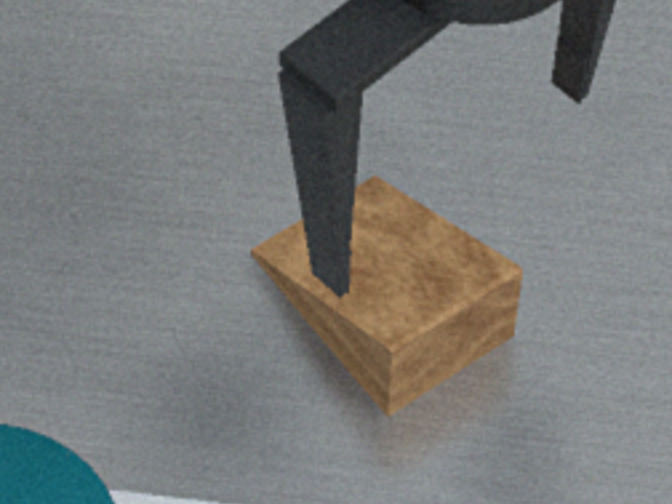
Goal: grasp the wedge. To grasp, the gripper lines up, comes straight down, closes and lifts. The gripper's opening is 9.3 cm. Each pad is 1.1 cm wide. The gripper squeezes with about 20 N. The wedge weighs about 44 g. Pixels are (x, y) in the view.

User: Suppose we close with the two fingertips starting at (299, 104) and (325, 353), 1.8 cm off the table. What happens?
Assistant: A finger catches its edge, and pushes it aside.
